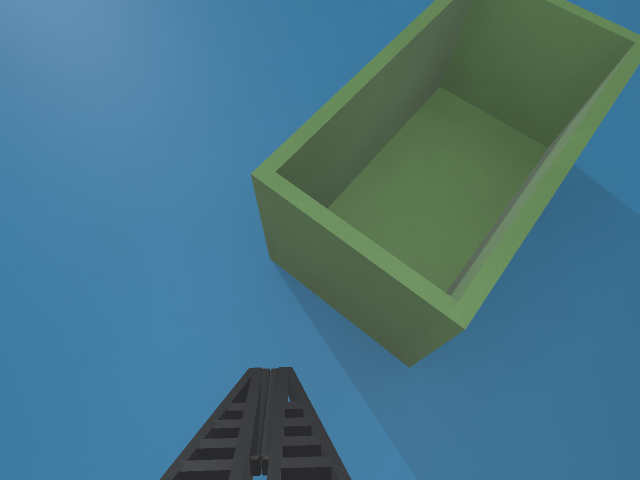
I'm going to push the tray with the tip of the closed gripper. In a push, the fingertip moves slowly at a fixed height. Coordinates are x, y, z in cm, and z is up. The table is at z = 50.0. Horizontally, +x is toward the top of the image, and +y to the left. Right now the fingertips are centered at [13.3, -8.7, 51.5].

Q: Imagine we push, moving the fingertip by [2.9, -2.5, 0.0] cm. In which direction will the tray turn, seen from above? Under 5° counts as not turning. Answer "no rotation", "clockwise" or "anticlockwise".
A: no rotation
